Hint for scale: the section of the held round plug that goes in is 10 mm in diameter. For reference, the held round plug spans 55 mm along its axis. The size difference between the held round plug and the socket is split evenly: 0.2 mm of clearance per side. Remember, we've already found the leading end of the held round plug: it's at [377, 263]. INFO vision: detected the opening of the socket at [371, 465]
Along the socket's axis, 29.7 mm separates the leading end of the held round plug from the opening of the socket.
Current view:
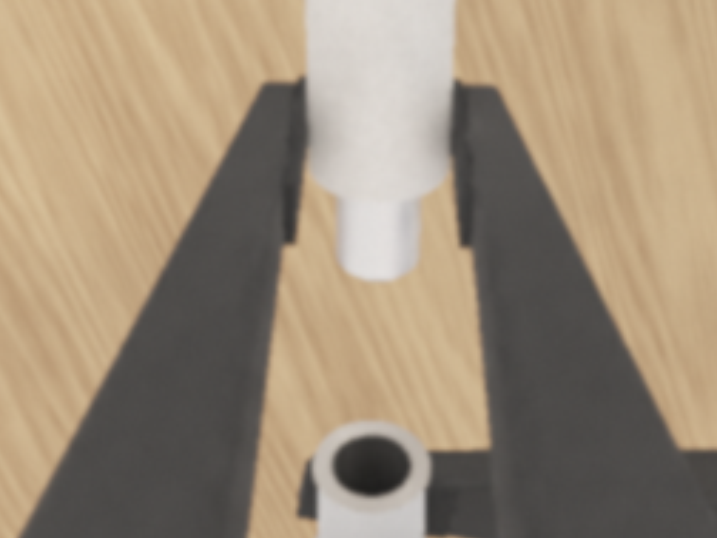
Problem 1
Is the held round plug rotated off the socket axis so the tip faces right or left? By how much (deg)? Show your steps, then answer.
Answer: Tip at [377, 263]
30 mm back along its center line: [379, 37]
If it were straight, that would be at [380, 37]
The difference has a component of 0.5 px left
At about 9.01 px/mm, that's 0.5 / 9.01 = 0.1 mm
Its rear end leans asin(0.1 / 30) = 0° that way
So: 0 deg
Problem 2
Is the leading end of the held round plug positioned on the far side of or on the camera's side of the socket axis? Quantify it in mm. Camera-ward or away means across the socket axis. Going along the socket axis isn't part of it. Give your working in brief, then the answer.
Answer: Tip at [377, 263], socket at [371, 465]
Gap along the axis ≈ 29.7 mm
Pushed straight in, it lands at [375, 456]
Its miss has a component of 8.4 px away from the camera
Scale that way ≈ 6.13 px/mm
Offset = 8.4 / 6.13 = 1.4 mm
So: far side, 1.4 mm
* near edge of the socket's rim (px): [371, 498]
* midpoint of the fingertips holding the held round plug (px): [379, 105]
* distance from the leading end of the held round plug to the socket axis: 1.5 mm
